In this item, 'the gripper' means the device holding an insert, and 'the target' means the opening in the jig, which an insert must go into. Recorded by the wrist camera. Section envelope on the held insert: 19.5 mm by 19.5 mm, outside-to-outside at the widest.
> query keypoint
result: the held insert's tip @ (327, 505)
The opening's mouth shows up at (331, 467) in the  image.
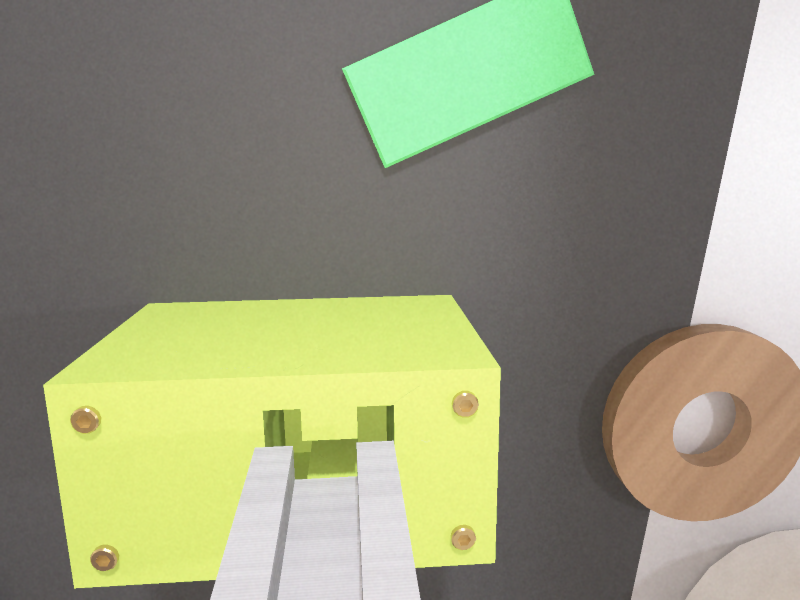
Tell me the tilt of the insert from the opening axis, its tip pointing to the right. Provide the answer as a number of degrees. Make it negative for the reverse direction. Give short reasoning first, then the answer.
Tip at (327, 505)
10 mm back along its center line: (325, 549)
If it were straight, that would be at (324, 549)
The difference has a component of 0.9 px to the right
At about 7.76 px/mm, that's 0.9 / 7.76 = 0.1 mm
Its tail end leans asin(0.1 / 10) = 1° that way, so its tip points to the left
Final answer: -1
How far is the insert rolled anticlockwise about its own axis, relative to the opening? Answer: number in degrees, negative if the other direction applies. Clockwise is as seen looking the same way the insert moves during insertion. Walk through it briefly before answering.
Across its tip, its midline runs from (259, 509) to (394, 501)
Matched to the opening, that would run from (259, 509) to (394, 501)
So it's rolled about 0°
Final answer: 0
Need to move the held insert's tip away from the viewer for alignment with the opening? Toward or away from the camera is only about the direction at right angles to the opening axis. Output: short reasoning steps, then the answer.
Tip at (327, 505), opening at (331, 467)
Gap along the axis ≈ 7.4 mm
Pushed straight in, it lands at (329, 479)
Its miss has a component of 12.0 px away from the viewer
Scale that way ≈ 5.81 px/mm
Offset = 12.0 / 5.81 = 2.1 mm
Final answer: No
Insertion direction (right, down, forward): [-0.08, -0.23, 0.97]
